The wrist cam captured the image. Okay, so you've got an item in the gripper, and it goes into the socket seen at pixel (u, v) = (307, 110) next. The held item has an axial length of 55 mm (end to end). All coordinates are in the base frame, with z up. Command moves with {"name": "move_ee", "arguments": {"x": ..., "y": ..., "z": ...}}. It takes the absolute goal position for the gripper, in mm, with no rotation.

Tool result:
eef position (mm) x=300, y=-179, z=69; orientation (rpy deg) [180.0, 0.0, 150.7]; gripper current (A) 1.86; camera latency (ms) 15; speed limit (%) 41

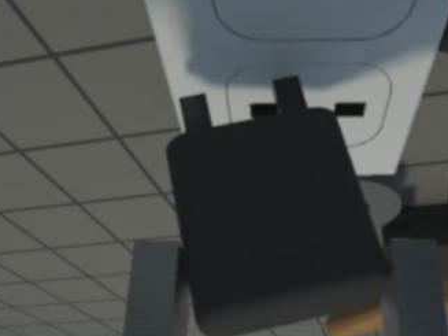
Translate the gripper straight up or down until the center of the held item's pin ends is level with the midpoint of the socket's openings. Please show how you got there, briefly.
Now at x=300, y=-179, z=69
Move by x=0, y=0, z=-5
x: 300 + 0 = 300
y: -179 + 0 = -179
z: 69 - 5 = 64
So: {"name": "move_ee", "arguments": {"x": 300, "y": -179, "z": 64}}
